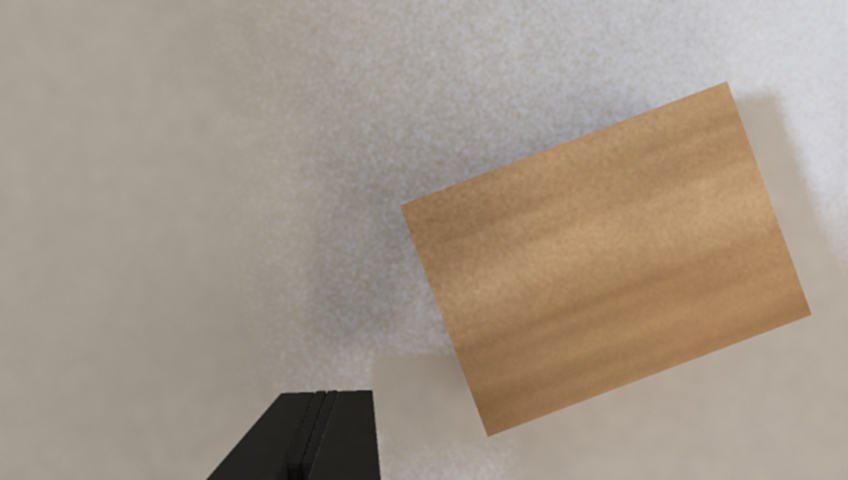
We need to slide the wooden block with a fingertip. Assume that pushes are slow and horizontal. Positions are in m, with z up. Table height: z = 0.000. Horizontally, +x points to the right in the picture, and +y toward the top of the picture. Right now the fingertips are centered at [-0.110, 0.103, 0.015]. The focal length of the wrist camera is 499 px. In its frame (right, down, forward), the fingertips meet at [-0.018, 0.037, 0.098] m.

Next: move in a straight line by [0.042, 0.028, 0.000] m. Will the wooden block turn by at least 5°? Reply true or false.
false
